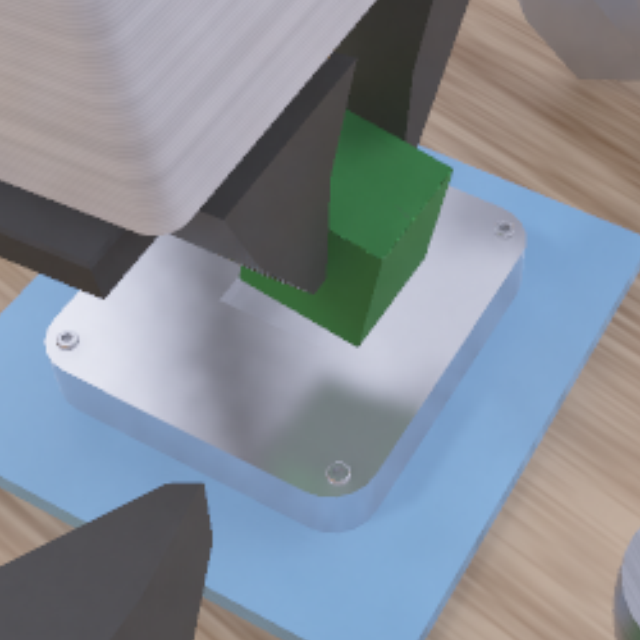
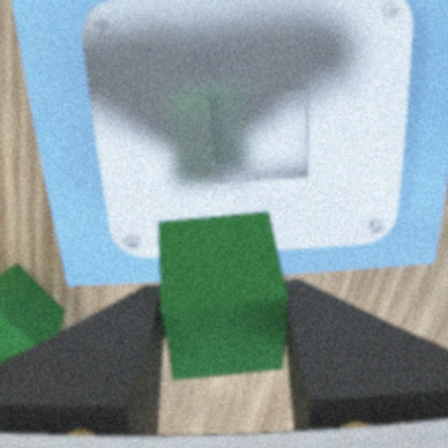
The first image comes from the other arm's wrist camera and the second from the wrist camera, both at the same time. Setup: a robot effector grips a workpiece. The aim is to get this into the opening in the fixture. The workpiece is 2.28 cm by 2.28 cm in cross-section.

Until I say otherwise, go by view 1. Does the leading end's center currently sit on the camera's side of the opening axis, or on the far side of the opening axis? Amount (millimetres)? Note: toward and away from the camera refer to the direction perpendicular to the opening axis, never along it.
18.3 mm to the camera's side
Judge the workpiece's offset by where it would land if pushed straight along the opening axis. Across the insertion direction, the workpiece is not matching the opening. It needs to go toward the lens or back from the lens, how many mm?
Back from the lens, 18.3 mm.
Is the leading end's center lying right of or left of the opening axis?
Right
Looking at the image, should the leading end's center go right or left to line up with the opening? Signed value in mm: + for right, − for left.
-5.3
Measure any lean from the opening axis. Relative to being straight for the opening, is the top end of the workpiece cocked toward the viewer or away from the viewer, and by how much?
Toward the viewer, 3°
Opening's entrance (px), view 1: (305, 281)
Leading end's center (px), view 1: (334, 269)
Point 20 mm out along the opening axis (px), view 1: (299, 211)
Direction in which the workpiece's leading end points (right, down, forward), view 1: [-0.20, 0.57, 0.80]
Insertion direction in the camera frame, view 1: [-0.02, 0.61, 0.79]
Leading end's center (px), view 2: (215, 254)
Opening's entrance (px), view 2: (260, 137)
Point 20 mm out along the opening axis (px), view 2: (268, 179)
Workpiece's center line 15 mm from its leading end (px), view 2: (222, 308)
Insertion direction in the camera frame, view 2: [-0.01, -0.52, 0.85]
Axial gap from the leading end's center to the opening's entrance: 25.5 mm
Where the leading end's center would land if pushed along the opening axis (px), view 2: (212, 194)
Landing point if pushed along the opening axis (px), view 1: (339, 357)
